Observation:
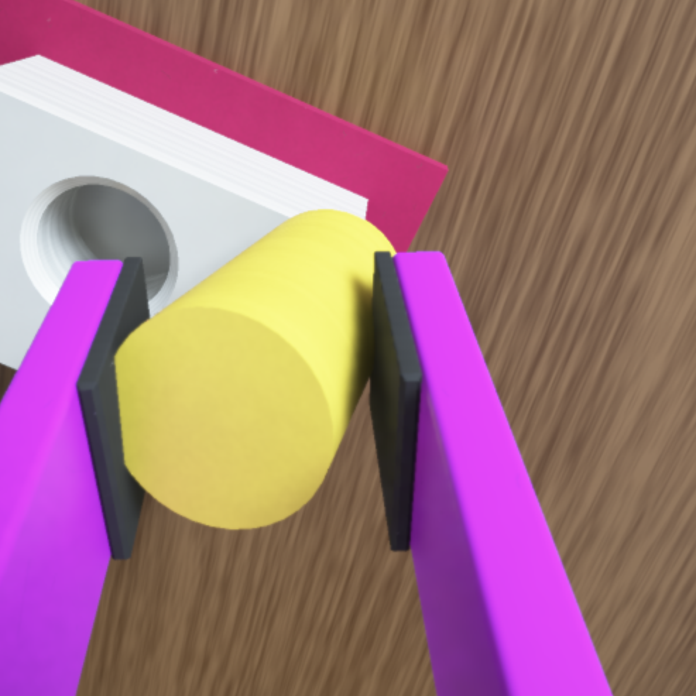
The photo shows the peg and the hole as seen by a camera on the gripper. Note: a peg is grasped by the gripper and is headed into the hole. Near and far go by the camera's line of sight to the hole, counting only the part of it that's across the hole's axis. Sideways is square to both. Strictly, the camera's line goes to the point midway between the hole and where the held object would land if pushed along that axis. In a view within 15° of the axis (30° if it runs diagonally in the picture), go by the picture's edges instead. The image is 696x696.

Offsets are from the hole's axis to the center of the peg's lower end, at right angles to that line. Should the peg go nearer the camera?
No
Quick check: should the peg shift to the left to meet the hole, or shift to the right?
It should shift to the left.
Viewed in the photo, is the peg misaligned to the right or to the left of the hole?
Right
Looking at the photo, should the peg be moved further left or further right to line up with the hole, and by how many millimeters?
Further left, 32 mm
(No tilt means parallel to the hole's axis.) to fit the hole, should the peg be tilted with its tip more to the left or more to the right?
left
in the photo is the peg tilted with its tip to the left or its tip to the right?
right
